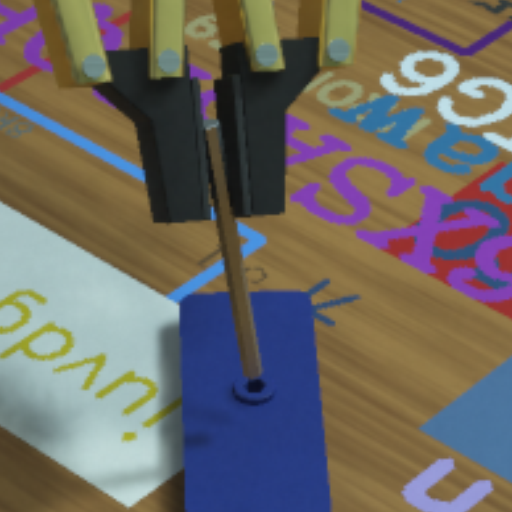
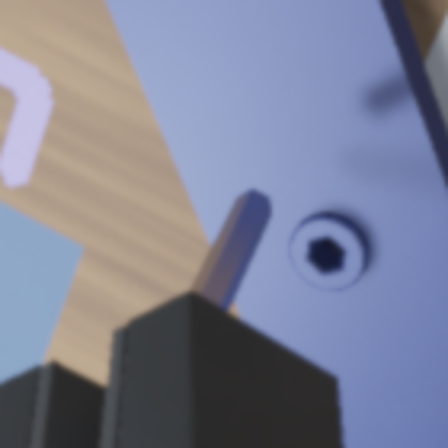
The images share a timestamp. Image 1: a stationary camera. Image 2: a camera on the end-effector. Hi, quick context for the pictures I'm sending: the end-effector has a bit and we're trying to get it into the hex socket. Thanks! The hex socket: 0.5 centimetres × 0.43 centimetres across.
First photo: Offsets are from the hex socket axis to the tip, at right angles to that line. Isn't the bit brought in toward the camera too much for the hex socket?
Yes
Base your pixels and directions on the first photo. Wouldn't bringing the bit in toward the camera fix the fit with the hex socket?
No
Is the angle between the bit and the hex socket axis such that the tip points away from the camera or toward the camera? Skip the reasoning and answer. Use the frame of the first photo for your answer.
Toward
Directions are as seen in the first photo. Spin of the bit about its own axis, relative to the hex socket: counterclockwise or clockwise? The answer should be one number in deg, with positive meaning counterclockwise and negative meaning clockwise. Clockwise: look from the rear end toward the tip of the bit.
11.7
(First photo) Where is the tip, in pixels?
x=253, y=374
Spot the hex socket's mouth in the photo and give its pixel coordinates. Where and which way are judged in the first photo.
x=254, y=385
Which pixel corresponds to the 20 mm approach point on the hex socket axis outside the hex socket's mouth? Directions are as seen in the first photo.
x=252, y=314
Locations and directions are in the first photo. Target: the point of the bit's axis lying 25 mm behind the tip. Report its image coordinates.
x=236, y=277
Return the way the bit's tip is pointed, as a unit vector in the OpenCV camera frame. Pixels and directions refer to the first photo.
[0.12, 0.75, 0.65]
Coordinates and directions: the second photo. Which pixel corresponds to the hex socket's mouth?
x=326, y=255
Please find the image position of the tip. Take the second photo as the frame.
x=255, y=205
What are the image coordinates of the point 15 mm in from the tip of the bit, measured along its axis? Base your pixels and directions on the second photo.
x=224, y=268
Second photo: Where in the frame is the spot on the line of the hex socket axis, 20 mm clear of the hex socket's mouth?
x=268, y=330
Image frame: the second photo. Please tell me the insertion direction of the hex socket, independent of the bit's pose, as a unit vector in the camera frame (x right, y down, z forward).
[0.29, -0.44, 0.85]
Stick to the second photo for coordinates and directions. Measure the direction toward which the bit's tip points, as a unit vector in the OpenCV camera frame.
[0.14, -0.49, 0.86]
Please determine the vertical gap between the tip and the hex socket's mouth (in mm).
12.9 mm
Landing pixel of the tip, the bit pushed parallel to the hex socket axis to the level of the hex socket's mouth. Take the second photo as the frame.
x=293, y=163
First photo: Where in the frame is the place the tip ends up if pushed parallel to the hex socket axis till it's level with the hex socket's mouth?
x=254, y=419
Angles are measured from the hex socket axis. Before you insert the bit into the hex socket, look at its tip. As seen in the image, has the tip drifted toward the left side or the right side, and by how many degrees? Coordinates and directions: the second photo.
The left side, 8.8 degrees
